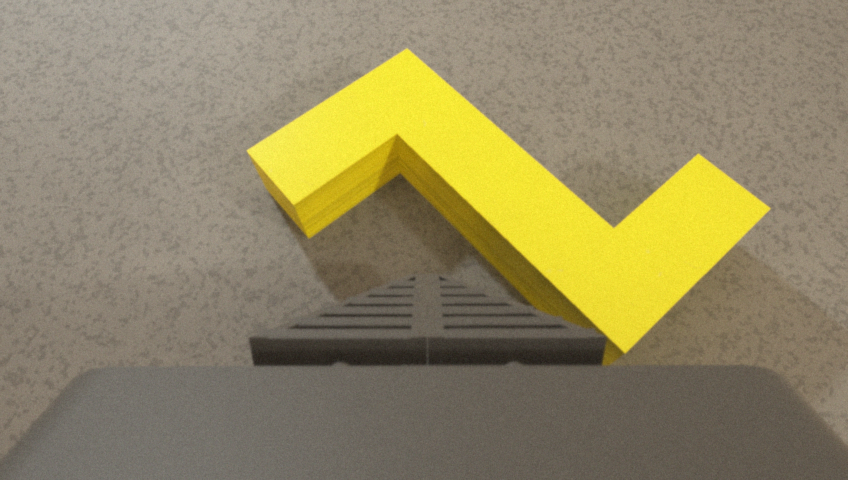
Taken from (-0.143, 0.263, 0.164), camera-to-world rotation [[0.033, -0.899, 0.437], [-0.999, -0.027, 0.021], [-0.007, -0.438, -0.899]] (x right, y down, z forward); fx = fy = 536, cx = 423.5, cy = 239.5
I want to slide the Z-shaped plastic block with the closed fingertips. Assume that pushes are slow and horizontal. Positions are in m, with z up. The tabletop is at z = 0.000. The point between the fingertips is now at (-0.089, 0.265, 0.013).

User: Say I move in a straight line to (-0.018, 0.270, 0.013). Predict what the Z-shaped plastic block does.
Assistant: It slides, and turns clockwise by about 15° (seen from above).
